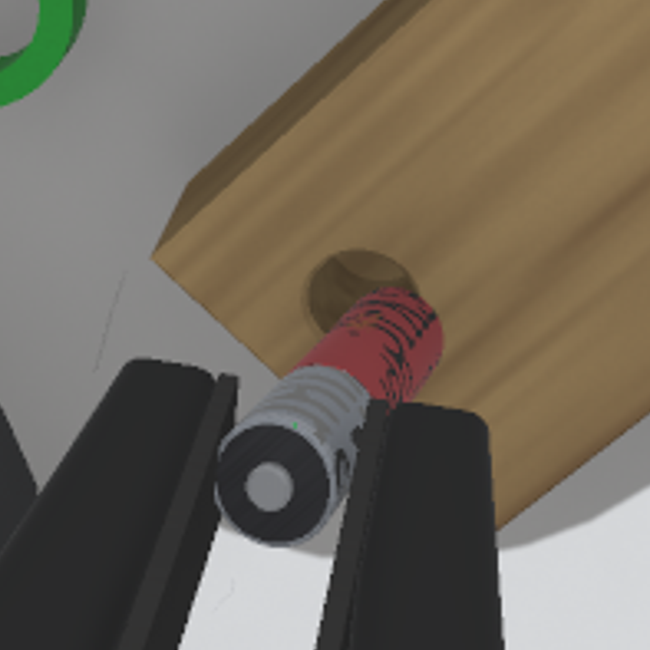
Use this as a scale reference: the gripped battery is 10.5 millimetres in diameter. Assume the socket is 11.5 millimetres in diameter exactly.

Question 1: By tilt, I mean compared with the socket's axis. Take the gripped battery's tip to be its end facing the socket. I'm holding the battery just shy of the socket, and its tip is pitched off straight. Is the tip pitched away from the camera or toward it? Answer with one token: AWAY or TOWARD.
AWAY
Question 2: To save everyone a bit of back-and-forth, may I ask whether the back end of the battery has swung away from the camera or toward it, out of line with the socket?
Toward
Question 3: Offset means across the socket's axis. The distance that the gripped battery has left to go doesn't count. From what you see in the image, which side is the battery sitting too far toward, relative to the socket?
The right
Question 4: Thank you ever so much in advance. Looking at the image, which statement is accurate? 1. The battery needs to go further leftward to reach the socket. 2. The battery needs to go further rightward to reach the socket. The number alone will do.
1
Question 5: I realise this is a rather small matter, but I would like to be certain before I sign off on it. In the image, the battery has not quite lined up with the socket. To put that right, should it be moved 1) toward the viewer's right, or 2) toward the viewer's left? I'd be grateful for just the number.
2
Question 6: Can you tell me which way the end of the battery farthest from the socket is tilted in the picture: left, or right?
Left
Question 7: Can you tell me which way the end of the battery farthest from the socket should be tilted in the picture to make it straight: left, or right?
Right
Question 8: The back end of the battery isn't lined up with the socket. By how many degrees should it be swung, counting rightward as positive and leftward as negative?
+10°
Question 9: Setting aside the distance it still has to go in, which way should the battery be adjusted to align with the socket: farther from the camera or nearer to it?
Nearer
